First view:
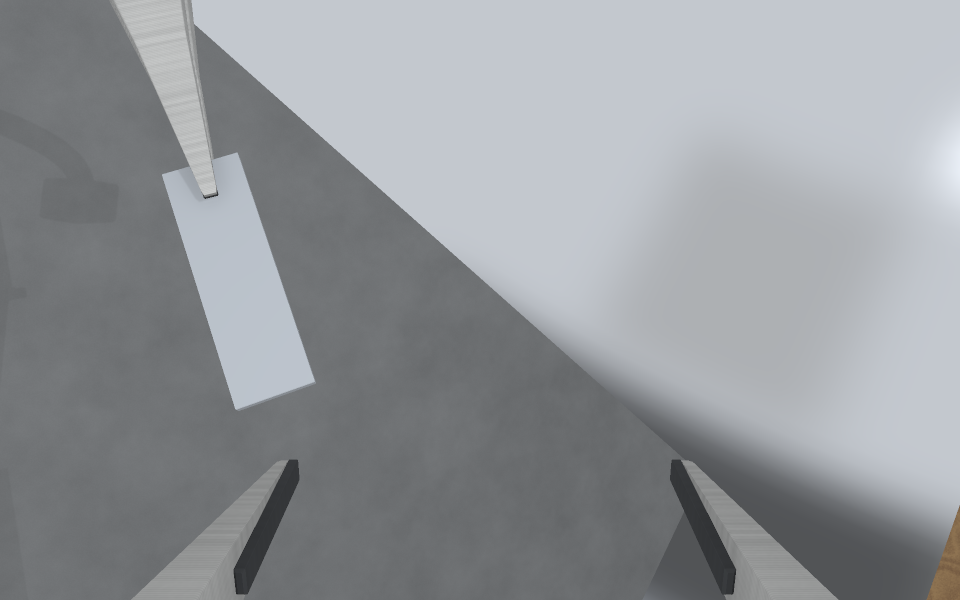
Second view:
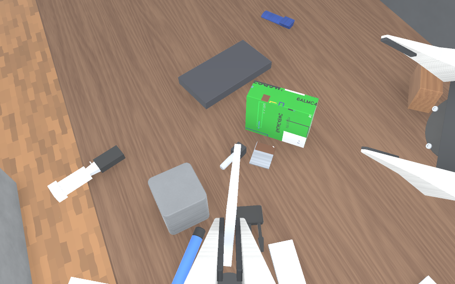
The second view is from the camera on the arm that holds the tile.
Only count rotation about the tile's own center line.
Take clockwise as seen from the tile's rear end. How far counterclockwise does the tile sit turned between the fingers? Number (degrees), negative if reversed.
-4
